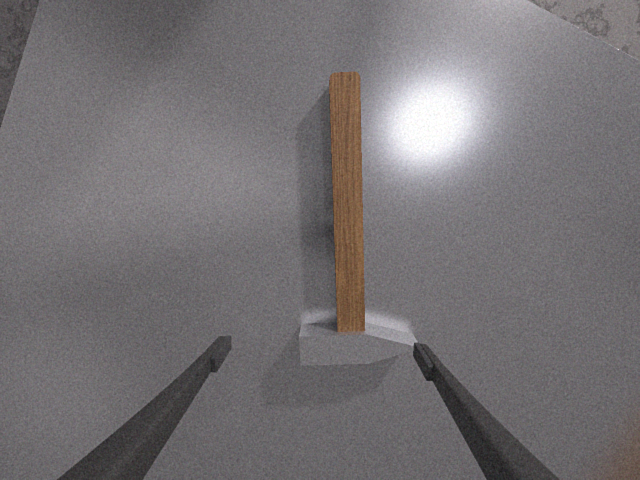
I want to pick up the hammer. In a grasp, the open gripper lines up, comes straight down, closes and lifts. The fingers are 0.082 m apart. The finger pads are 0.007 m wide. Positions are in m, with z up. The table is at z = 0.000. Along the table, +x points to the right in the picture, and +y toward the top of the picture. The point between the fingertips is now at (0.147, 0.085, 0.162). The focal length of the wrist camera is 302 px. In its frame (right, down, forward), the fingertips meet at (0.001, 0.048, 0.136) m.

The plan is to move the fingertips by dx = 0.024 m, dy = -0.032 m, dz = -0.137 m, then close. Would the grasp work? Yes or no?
No

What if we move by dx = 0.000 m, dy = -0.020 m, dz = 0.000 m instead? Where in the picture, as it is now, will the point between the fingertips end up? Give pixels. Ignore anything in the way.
(321, 386)

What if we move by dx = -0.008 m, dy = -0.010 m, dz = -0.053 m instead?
(311, 318)

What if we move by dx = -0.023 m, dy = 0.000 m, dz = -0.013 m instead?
(275, 332)

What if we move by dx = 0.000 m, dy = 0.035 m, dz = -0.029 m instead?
(322, 257)
